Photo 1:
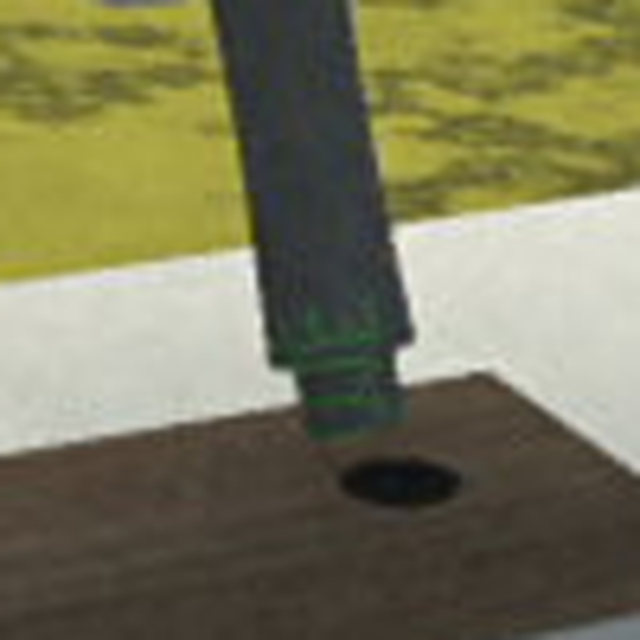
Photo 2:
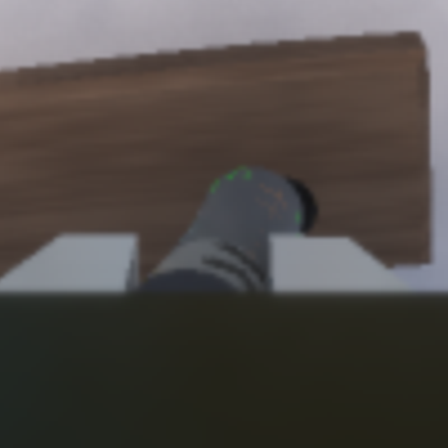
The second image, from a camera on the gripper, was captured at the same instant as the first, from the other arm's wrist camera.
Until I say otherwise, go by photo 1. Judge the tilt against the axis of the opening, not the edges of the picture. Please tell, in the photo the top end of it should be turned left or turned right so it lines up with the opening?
right
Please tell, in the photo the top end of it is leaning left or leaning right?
left
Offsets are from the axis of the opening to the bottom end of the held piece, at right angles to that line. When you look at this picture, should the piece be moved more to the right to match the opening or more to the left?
right
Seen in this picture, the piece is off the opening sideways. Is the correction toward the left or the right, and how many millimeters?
Toward the right, 3.5 mm
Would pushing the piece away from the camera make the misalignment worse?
Yes
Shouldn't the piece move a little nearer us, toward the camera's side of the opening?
Yes
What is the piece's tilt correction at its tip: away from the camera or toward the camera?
The tip needs 8° away from the camera.
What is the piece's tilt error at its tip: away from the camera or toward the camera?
The tip is off by 8° toward the camera.
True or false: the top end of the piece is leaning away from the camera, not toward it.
True
